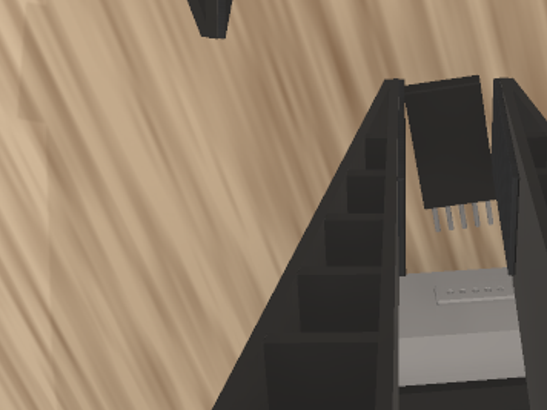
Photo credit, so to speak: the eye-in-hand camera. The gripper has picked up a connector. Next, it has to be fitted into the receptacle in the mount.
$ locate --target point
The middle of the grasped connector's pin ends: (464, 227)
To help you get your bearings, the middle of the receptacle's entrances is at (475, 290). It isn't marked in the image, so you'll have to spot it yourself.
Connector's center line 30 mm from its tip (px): (442, 88)
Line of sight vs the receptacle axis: 53 degrees
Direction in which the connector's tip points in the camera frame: [0.15, 0.88, 0.44]
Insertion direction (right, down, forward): [0.01, 0.90, 0.43]
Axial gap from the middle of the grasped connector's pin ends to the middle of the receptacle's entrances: 15.9 mm
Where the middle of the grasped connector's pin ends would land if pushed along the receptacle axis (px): (463, 294)
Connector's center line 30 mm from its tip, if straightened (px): (467, 85)
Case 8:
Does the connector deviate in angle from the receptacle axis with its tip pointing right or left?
Right
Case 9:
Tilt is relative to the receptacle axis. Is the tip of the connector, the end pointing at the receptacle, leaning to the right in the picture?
Yes
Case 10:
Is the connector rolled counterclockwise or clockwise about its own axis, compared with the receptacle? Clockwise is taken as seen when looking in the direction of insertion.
Clockwise
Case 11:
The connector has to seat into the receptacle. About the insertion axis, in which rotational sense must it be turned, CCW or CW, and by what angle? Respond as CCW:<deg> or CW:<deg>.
CCW:5
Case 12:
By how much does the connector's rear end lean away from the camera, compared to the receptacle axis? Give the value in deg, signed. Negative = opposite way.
-1
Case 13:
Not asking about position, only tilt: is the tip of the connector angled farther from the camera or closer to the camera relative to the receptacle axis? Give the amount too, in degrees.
Farther, 1 degree
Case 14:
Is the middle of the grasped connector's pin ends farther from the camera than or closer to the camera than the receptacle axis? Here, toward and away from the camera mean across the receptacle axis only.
Closer
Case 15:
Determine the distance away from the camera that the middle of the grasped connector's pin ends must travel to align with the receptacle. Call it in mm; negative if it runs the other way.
1.6
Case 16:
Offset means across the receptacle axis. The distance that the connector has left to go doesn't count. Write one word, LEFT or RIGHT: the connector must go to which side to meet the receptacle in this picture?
RIGHT
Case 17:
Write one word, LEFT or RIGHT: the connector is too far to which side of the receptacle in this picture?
LEFT
